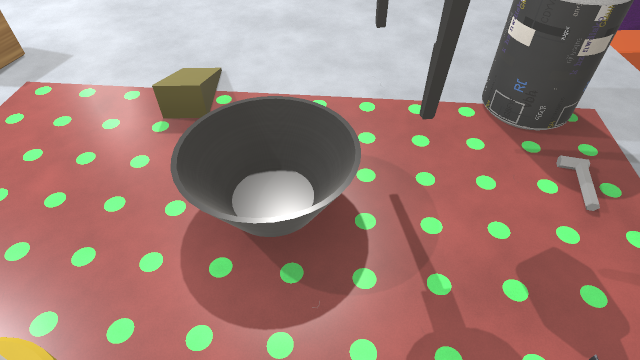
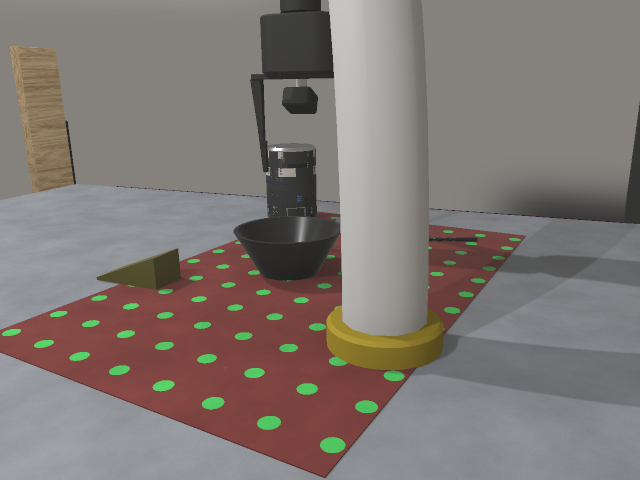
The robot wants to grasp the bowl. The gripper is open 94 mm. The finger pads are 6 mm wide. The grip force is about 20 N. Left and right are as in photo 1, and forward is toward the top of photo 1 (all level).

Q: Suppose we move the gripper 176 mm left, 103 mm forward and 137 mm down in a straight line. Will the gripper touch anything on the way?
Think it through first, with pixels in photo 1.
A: Path of the gripper's tip: (399, 64) to (189, 136)
Height above the table: 94 mm to -43 mm
After 139 mm, a finger hits the bowl at (249, 153).
Answer: Yes.
